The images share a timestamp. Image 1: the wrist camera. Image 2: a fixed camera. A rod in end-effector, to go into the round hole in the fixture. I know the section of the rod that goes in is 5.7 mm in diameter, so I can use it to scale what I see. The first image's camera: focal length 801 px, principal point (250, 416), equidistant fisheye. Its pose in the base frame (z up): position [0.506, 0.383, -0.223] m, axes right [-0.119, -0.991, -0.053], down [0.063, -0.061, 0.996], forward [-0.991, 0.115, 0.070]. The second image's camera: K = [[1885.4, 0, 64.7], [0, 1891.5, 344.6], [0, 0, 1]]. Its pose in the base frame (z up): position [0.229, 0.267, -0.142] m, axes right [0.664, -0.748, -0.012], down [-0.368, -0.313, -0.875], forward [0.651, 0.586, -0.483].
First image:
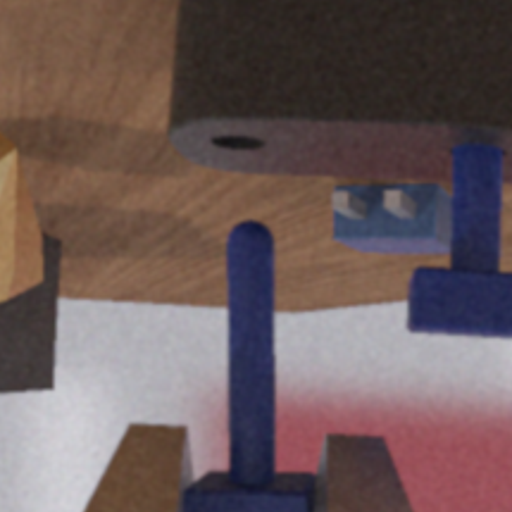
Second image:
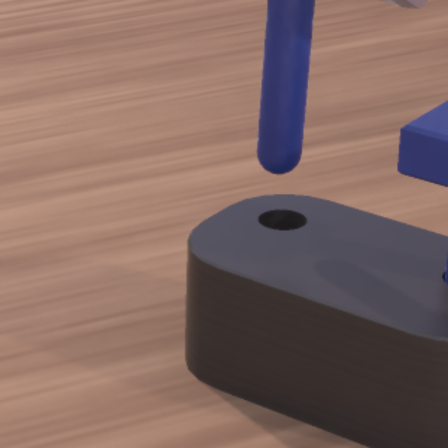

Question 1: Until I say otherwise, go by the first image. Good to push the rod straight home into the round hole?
No. Tilt the rod's back end 3 deg to the left, pivoting on its tip. Move the rod 2 mm to the left and 4 mm nearer to the camera. Then push it straight in.
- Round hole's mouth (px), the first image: (238, 142)
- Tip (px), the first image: (250, 220)
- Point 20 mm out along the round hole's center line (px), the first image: (228, 313)
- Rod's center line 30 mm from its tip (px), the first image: (252, 471)
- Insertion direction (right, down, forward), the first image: [0.05, -1.00, -0.07]
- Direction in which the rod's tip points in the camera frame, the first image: [-0.01, -1.00, -0.09]
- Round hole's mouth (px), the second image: (282, 219)
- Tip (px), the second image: (277, 171)
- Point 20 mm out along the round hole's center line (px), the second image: (289, 75)
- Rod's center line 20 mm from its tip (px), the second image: (289, 24)
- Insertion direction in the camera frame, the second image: [0.01, 0.88, 0.48]
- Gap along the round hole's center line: 9 mm
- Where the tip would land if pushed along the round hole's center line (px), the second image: (274, 232)
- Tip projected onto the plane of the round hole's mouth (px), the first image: (254, 151)
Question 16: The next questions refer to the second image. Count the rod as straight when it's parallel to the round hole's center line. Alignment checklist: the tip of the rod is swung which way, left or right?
left
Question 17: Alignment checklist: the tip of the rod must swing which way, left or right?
right
